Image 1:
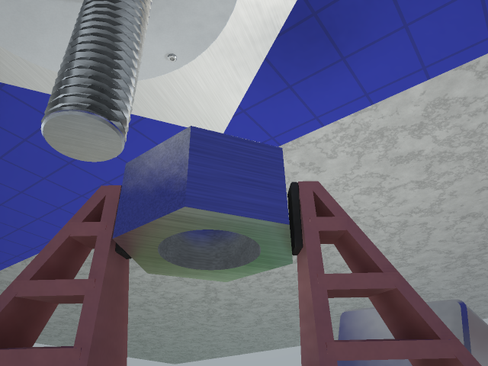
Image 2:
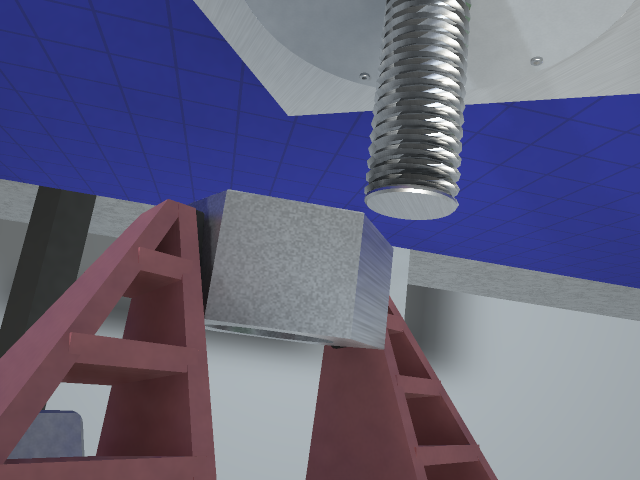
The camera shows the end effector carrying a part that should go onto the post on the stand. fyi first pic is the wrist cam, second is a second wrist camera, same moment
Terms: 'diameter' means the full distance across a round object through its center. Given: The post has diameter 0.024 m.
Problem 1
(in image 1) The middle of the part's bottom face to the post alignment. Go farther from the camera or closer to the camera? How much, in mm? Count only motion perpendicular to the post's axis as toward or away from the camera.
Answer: 13.6 mm farther

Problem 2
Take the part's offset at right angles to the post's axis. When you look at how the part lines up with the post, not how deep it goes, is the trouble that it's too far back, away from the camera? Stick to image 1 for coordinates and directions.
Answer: No

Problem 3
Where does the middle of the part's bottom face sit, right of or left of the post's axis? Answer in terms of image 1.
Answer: right

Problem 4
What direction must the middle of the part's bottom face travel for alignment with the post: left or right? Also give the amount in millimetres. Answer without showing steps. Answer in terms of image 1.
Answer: 35.7 mm left
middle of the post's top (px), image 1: (83, 140)
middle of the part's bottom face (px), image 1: (211, 179)
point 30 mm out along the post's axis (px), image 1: (59, 233)
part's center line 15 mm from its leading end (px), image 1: (210, 231)
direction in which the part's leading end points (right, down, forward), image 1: [-0.02, -0.84, 0.54]
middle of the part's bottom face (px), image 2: (284, 229)
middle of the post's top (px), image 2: (409, 206)
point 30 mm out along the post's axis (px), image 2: (399, 326)
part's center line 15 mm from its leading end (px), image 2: (273, 305)
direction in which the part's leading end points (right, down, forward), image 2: [0.12, -0.96, 0.24]
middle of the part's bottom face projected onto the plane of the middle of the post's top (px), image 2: (296, 151)
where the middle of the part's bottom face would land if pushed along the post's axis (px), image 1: (213, 132)
